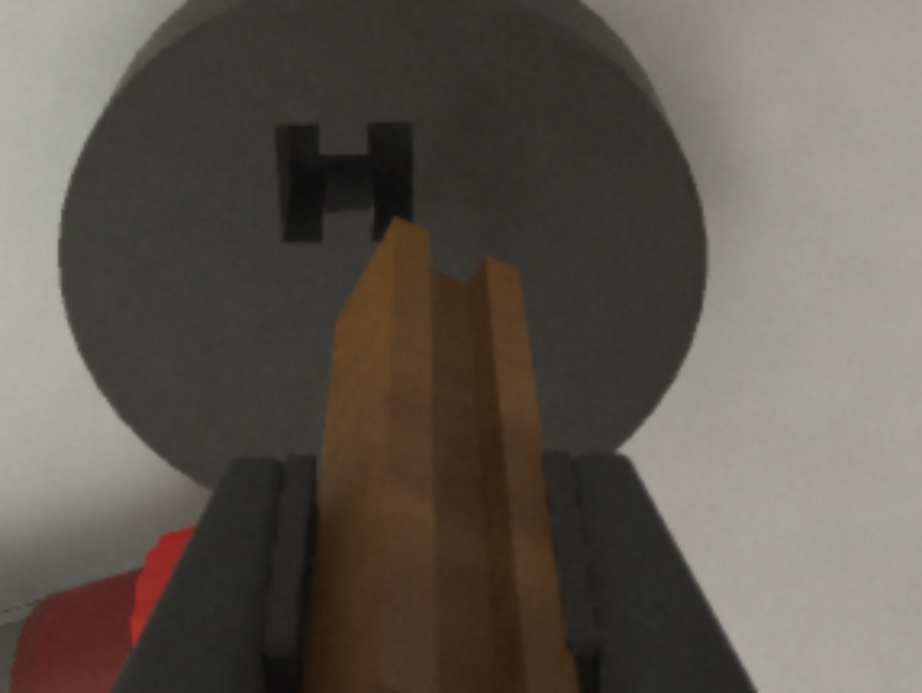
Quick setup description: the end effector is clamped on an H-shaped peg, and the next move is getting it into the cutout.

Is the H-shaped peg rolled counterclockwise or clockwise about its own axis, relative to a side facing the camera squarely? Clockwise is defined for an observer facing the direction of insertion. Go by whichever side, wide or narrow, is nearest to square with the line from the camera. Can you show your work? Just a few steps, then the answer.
Across its leading end, its midline runs from x=372, y=268 to x=479, y=313
Square to the camera, that would run from x=366, y=291 to x=486, y=290
So it's rolled about 27° clockwise
Answer: Clockwise

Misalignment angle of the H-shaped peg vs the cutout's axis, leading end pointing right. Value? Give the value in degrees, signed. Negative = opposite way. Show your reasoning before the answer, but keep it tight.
Leading end at x=426, y=290
30 mm back along its center line: x=430, y=561
If it were straight, that would be at x=430, y=561
The difference has a component of 0.0 px left
At about 14.76 px/mm, that's 0.0 / 14.76 = 0.0 mm
Its tail end leans asin(0.0 / 30) = 0° that way
Answer: 0

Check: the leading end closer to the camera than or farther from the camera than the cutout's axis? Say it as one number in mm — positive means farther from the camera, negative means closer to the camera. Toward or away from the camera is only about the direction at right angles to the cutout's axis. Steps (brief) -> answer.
Leading end at x=426, y=290, cutout at x=345, y=184
Gap along the axis ≈ 10.1 mm
Pushed straight in, it lands at x=425, y=229
Its miss has a component of 41.9 px farther from the camera
Scale that way ≈ 8.75 px/mm
Offset = 41.9 / 8.75 = 4.8 mm
Answer: 4.8

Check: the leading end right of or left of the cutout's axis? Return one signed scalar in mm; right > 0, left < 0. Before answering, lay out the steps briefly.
Leading end at x=426, y=290, cutout at x=345, y=184
Gap along the axis ≈ 10.1 mm
Pushed straight in, it lands at x=425, y=229
Its miss has a component of 82.2 px right
Scale that way ≈ 10.01 px/mm
Offset = 82.2 / 10.01 = 8.2 mm
Answer: 8.2

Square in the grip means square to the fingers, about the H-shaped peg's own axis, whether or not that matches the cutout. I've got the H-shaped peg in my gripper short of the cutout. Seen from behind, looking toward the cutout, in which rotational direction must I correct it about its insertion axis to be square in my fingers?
Counter-clockwise

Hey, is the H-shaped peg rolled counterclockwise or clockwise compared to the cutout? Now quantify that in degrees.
27° clockwise

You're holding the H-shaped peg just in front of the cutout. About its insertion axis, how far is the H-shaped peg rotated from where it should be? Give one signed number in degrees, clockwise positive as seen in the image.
+27°

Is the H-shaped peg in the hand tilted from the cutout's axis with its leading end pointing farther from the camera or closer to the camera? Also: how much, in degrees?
0°

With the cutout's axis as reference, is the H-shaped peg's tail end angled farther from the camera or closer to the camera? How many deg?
0°

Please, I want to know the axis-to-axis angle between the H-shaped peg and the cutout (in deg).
0
